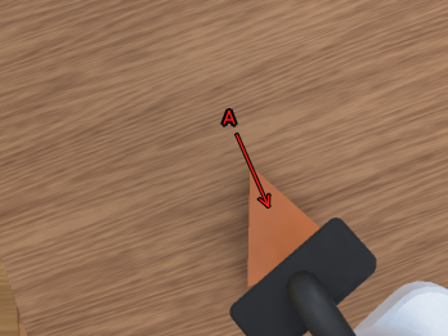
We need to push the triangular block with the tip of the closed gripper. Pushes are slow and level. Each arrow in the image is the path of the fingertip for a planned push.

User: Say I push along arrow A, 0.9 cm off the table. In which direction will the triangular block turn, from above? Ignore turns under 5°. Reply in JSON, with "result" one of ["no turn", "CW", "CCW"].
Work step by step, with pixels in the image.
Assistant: The push goes from (236, 134) to (268, 206).
In the image, it goes mostly down.
The center of mass is at (279, 232).
The push's line passes through the center of mass.
Pushing down, through the center of mass, slides it with almost no turn.
Answer: {"result": "no turn"}
